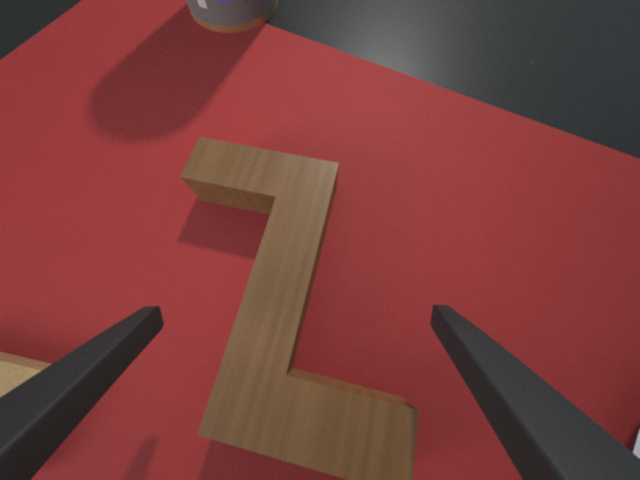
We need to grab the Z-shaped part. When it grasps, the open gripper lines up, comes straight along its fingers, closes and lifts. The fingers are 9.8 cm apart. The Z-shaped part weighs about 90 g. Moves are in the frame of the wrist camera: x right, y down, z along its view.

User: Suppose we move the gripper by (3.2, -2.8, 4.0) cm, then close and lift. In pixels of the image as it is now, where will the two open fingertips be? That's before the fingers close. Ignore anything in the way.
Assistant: (269, 239) and (459, 238)

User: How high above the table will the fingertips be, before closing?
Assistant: 1.2 cm

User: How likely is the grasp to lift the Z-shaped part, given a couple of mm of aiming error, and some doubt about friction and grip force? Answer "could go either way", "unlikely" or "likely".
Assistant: unlikely
